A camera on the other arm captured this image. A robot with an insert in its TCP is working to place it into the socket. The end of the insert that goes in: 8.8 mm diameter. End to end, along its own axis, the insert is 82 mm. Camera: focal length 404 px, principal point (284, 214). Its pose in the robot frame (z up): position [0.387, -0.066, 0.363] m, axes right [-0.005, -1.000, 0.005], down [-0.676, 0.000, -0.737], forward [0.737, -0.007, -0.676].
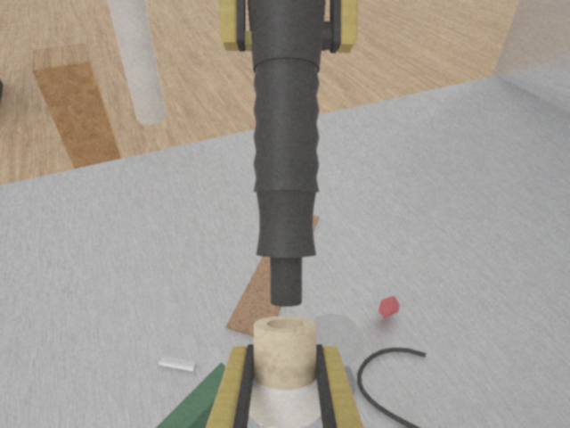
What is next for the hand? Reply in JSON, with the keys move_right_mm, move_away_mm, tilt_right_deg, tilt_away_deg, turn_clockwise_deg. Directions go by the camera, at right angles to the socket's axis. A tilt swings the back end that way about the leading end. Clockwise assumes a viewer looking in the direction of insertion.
{"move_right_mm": -0.3, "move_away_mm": 0.3, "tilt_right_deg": 0, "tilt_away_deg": 0, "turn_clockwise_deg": 0}
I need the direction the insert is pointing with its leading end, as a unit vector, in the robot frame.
[-0.68, 0.00, -0.73]
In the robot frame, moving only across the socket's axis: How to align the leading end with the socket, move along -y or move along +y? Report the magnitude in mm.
0 mm
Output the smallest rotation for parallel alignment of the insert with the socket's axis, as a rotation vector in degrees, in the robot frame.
[0, 0, 0]
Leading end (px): (286, 303)
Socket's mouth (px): (285, 323)
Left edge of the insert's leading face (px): (270, 303)
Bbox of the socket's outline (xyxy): [266, 319, 303, 328]
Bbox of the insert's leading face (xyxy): [270, 300, 301, 306]
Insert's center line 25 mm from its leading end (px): (286, 211)
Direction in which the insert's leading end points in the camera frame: [0.00, 1.00, -0.01]
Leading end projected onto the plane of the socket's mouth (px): (286, 323)
